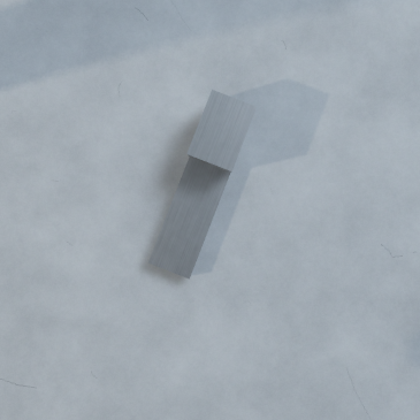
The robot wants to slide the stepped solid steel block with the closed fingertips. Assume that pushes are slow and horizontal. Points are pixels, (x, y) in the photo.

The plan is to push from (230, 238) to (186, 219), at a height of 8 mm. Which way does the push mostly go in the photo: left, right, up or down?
left

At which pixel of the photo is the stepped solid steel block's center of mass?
(210, 163)

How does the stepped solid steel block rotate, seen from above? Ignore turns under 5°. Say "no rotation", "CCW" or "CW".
CW
